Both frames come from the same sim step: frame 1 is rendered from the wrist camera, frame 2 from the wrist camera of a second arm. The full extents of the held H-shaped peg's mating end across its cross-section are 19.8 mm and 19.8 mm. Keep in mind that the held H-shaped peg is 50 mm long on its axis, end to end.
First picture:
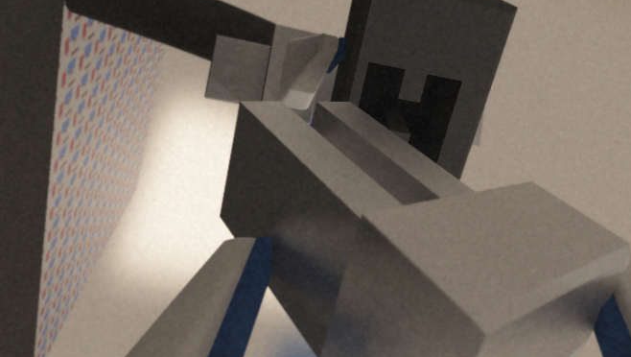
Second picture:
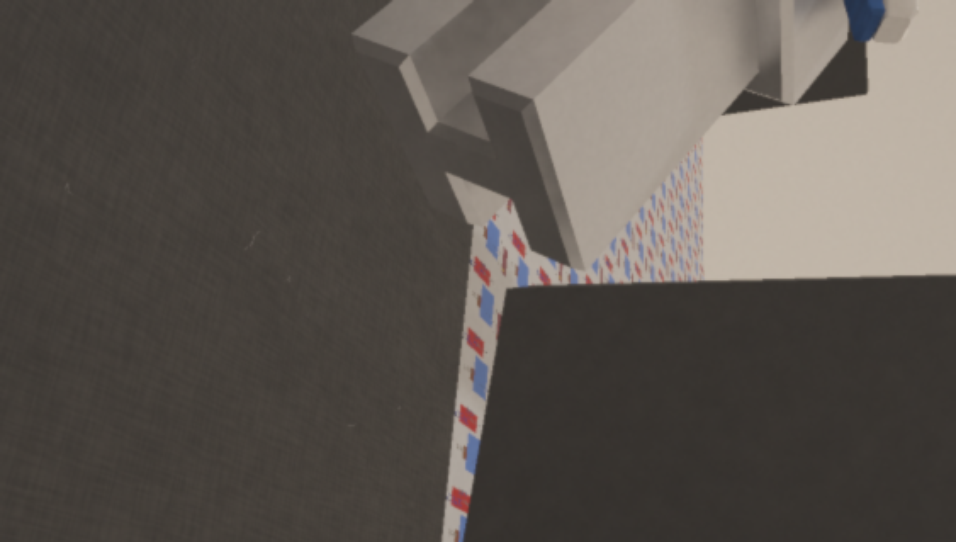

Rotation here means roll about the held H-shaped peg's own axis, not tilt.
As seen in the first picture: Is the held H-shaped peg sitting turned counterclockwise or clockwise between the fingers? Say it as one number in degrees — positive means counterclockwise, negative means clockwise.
-22

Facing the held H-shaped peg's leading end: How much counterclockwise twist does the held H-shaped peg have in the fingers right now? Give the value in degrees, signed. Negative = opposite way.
22

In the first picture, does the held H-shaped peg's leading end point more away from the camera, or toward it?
Away

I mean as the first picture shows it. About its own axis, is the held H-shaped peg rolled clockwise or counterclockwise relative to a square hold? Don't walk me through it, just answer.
Clockwise

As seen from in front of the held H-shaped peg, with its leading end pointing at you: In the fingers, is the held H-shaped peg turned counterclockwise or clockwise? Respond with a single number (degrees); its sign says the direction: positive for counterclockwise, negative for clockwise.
22
